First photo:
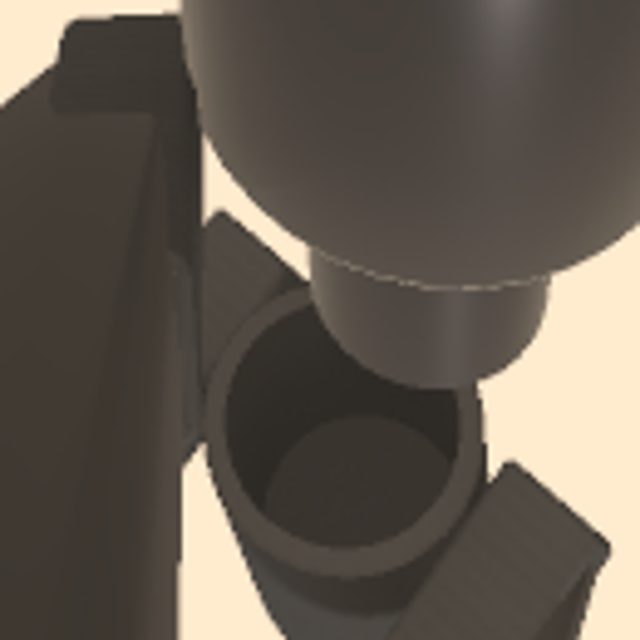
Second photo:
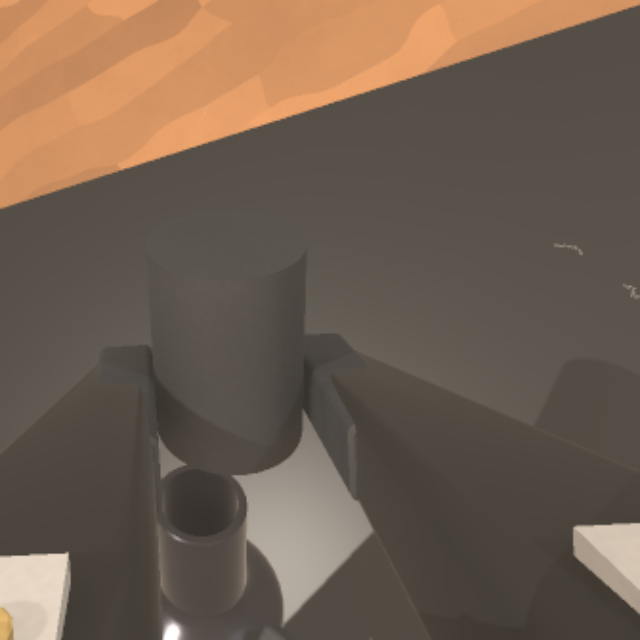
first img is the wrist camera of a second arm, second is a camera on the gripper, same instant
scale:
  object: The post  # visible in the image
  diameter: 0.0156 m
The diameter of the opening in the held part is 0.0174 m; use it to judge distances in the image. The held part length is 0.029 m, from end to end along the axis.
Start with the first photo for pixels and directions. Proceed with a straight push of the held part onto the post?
Not yet. Tilt the held part's rear end 4° to the left and 6° nearer to the camera, pivoting on its leading end. Move the held part 5.8 mm to the right. Then slide it straight on.
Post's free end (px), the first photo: (427,273)
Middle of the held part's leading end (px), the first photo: (341,419)
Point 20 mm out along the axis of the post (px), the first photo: (420,412)
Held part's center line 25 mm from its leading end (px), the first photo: (366,524)
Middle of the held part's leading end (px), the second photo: (228,423)
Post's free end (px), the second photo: (199,501)
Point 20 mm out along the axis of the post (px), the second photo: (196,412)
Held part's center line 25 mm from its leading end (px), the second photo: (225,270)
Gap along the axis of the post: 21.5 mm
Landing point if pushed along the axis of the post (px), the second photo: (229,520)
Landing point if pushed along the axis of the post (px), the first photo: (339,271)
